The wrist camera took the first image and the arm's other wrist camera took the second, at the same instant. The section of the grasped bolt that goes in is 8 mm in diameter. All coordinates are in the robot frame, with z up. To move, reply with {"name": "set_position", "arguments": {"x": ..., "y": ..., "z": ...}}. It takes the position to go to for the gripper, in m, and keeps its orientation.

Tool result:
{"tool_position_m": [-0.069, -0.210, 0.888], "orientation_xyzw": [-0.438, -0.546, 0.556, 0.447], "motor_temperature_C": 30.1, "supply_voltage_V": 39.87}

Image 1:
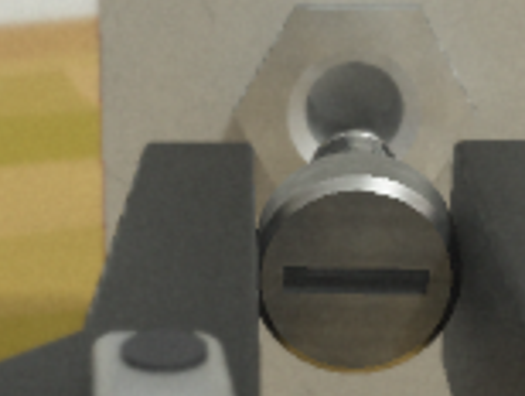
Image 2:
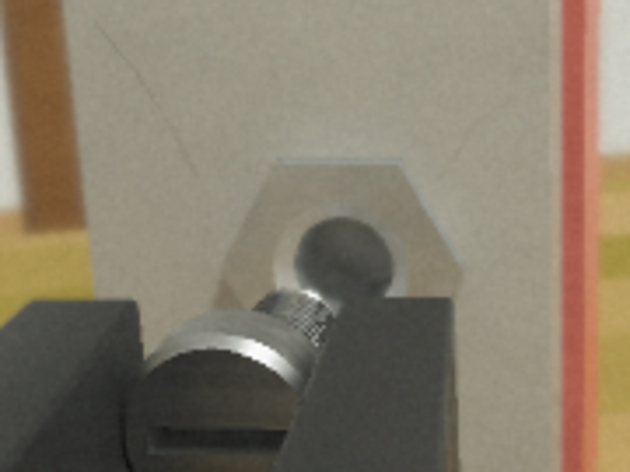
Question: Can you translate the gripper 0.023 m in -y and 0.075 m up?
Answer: {"name": "set_position", "arguments": {"x": -0.069, "y": -0.233, "z": 0.963}}
